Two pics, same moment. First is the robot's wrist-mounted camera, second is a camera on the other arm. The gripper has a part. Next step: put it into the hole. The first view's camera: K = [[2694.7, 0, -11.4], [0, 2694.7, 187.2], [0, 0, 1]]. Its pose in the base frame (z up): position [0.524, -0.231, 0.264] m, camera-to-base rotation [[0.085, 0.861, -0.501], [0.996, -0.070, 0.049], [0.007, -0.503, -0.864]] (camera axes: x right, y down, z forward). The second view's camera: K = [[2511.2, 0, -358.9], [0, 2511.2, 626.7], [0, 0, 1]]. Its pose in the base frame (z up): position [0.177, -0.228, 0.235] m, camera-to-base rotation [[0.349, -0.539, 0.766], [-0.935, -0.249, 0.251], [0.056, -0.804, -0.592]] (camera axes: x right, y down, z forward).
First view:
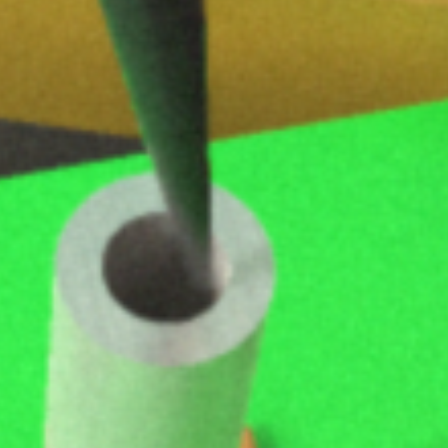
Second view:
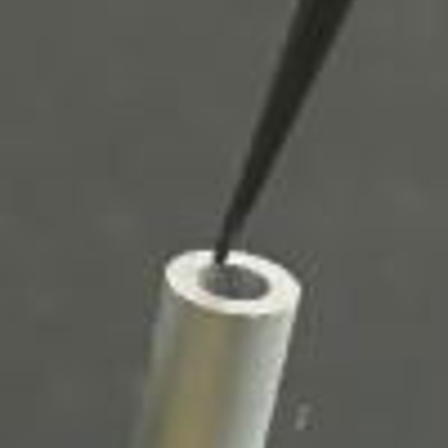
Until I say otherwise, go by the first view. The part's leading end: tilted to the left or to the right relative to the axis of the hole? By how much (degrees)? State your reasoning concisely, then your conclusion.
Leading end at (201, 280)
30 mm back along its center line: (159, 35)
If it were straight, that would be at (241, 33)
The difference has a component of 80.5 px to the left
At about 17.43 px/mm, that's 80.5 / 17.43 = 4.6 mm
Its tail end leans asin(4.6 / 30) = 9° that way, so its leading end points to the right
Answer: 9 deg right
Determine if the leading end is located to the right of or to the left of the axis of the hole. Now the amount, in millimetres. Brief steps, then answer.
Leading end at (201, 280), hole at (165, 267)
Gap along the axis ≈ 1.2 mm
Pushed straight in, it lands at (200, 288)
Its miss has a component of 38.1 px to the right
Scale that way ≈ 14.83 px/mm
Offset = 38.1 / 14.83 = 2.6 mm
Answer: 2.6 mm right
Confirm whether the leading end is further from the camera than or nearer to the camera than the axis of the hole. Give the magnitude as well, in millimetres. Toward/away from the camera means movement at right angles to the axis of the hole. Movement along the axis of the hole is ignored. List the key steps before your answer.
The first view: leading end at (201, 280), hole at (165, 267)
The second view: leading end at (218, 261), hole at (232, 282)
Let g be the gap along the axis, d the offset away from the first view's camera, and s the offset to the right in the first view
s ≈ 2.6 mm
In the first view it looks -0.5 mm out along the axis: 0.48 g + 0.88 d - 0.01 s = -0.5
In the second view it looks 1.9 mm out along the axis: 0.89 g - 0.43 d + 0.14 s = 1.9
Solving: g = 1.2 mm, d = -1.2 mm
Answer: 1.2 mm nearer
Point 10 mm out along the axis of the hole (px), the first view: (175, 193)
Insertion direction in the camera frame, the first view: [-0.01, 0.50, 0.86]
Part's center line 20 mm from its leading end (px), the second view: (281, 106)
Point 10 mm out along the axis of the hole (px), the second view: (250, 201)
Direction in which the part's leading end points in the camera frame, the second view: [-0.19, 0.75, 0.64]
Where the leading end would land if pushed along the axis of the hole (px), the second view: (216, 270)
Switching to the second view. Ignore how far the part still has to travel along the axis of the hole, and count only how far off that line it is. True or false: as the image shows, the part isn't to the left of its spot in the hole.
False
